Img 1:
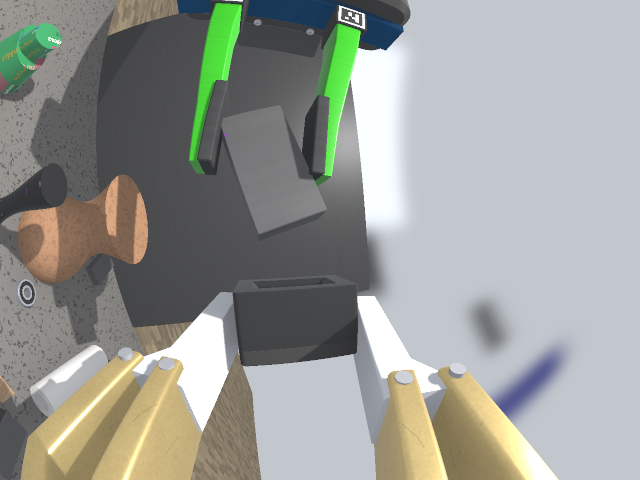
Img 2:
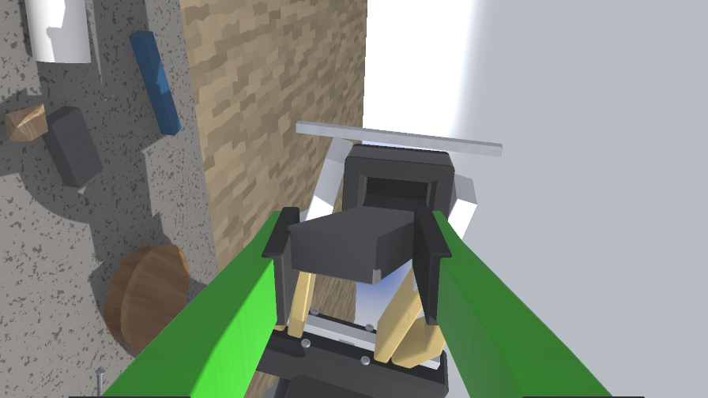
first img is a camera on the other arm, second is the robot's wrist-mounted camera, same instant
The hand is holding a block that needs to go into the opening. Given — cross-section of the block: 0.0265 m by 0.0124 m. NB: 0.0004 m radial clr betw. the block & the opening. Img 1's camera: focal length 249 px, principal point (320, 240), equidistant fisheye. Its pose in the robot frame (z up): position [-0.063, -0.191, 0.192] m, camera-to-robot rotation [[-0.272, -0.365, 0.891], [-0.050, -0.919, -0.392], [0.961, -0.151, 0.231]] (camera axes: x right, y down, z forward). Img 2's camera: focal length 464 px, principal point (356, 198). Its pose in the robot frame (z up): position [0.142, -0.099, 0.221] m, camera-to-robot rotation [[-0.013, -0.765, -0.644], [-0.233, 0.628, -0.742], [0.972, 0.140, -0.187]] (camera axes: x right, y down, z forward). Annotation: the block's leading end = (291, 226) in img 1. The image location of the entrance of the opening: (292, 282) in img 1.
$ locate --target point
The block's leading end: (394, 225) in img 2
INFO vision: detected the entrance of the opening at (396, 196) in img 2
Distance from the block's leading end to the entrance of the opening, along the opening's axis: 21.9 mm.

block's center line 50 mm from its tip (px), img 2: (331, 253)
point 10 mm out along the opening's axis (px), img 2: (395, 204)
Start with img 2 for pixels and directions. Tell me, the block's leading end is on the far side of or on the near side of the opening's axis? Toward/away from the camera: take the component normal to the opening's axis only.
far side
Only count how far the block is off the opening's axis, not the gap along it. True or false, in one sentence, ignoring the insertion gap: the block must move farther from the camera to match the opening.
False, it must not move farther from the camera.
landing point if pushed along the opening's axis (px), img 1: (294, 284)
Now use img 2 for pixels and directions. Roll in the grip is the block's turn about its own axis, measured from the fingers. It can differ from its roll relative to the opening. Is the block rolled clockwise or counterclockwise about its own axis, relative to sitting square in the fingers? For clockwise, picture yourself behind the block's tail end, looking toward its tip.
clockwise
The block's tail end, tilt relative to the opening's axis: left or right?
left
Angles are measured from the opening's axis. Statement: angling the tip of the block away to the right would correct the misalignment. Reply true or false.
false
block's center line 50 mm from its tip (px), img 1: (250, 122)
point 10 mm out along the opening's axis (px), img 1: (290, 257)
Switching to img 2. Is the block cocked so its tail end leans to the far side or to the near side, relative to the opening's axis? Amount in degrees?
near side, 10°
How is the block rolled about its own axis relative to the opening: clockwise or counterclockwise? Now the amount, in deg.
counterclockwise, 4°
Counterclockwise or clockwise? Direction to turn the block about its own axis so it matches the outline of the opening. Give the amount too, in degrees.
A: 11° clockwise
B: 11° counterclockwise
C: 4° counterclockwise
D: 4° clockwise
D
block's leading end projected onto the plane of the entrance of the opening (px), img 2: (395, 206)
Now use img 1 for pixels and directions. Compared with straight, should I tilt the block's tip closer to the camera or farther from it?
Farther from the camera.
